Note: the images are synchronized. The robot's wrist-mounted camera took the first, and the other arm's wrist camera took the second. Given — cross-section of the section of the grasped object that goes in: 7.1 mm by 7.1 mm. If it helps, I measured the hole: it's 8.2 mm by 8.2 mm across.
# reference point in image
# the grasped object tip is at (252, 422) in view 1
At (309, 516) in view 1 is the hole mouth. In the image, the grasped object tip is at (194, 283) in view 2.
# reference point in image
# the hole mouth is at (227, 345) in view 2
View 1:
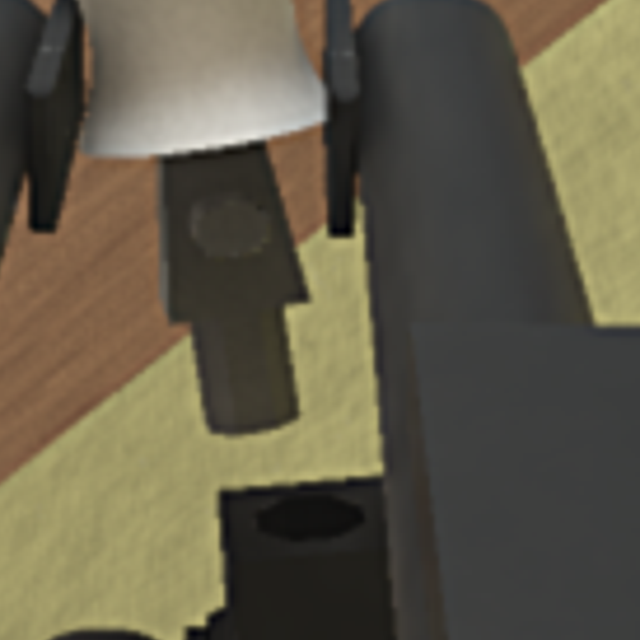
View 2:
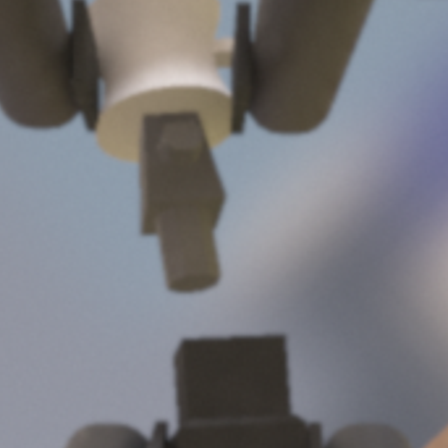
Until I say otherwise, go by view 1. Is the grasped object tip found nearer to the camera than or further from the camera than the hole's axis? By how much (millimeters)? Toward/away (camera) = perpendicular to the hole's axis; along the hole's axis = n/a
0.8 mm nearer

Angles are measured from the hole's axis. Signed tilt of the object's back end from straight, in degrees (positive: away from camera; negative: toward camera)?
+7°

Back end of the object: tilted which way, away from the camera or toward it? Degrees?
Away from the camera, 7°

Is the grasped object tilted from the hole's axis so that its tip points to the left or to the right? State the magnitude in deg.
5 degrees right

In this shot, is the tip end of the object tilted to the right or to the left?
It's tilted to the right.

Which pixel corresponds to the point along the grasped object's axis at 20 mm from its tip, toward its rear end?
(212, 163)

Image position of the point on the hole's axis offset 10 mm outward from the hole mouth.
(302, 394)

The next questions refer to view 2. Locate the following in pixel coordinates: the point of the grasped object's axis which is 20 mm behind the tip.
(170, 144)

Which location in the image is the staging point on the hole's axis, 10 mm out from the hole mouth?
(222, 271)

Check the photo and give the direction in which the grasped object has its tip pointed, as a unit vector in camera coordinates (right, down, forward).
[0.17, 0.97, -0.19]

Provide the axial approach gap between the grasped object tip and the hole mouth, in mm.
8.3

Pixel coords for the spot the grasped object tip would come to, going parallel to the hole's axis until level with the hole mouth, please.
(198, 346)

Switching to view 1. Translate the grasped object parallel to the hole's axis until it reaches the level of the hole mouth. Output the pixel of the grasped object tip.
(259, 524)
